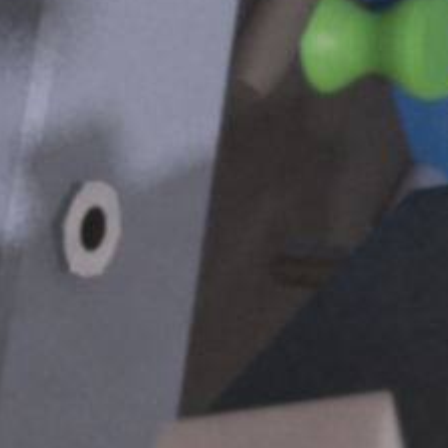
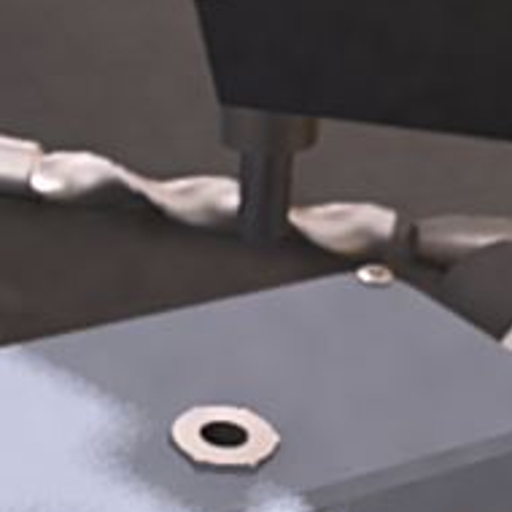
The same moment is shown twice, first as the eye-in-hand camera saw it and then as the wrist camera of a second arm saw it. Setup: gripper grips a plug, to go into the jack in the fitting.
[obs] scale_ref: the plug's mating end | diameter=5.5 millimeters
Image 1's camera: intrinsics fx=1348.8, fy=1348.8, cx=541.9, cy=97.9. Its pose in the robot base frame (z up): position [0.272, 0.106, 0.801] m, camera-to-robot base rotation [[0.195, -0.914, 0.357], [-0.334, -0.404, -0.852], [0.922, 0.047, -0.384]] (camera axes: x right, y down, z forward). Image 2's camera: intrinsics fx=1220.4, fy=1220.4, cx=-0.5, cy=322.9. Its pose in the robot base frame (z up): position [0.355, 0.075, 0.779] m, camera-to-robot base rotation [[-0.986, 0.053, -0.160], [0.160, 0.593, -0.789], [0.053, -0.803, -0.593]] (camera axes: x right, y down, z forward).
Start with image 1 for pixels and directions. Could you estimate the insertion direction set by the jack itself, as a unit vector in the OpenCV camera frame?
[-0.96, -0.07, 0.25]

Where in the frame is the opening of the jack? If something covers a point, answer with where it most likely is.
(92, 228)

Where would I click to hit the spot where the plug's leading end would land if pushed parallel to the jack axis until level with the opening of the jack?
(88, 242)

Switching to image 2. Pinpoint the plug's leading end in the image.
(262, 236)

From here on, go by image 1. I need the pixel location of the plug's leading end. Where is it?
(275, 263)

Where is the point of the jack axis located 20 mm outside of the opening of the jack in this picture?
(237, 244)

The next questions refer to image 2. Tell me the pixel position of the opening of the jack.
(224, 434)

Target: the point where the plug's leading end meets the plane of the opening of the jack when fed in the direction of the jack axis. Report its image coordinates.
(239, 433)

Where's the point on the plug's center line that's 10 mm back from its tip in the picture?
(266, 147)

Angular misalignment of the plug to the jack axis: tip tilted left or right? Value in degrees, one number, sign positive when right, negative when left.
3

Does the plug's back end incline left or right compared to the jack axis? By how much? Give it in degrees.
left, 3 degrees

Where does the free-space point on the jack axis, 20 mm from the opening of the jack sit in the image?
(240, 284)

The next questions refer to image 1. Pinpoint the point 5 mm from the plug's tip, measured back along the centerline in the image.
(315, 266)
